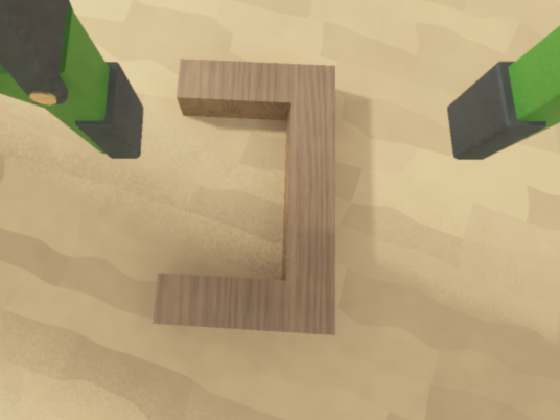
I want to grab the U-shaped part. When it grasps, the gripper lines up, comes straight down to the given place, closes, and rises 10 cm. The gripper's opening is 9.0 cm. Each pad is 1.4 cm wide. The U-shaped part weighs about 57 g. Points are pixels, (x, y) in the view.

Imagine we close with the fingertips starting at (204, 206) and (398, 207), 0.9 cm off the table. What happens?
It's held firmly, and lifts cleanly.
